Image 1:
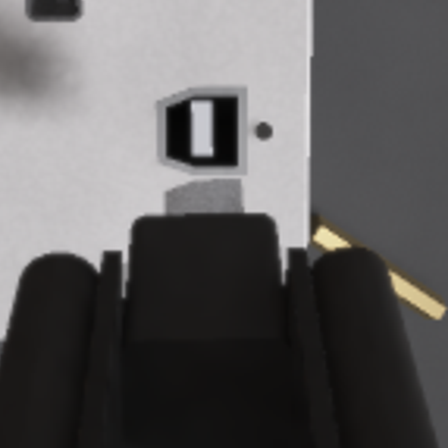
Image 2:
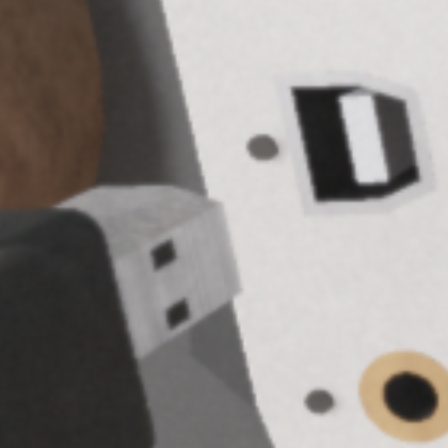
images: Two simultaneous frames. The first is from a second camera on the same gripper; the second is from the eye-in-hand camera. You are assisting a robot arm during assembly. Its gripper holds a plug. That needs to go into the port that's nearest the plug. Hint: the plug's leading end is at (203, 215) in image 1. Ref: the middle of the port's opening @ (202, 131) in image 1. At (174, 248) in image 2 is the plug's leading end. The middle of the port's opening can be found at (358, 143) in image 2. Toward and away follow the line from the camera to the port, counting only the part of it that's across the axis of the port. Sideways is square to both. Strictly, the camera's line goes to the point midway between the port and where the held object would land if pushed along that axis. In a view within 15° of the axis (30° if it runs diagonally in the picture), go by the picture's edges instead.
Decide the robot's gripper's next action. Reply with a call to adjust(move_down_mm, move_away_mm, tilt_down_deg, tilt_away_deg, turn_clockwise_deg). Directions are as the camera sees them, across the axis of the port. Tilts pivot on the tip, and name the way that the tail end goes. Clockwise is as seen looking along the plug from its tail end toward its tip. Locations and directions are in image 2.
adjust(0.0, 0.0, 0, 0, 0)
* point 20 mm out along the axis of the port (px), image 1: (203, 217)
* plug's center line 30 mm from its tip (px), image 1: (207, 407)
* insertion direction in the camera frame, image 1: [-0.02, -0.37, 0.93]
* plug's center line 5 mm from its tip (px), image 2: (114, 282)
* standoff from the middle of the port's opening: 19.6 mm
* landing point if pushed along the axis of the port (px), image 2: (358, 143)
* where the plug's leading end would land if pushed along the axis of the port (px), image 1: (202, 131)
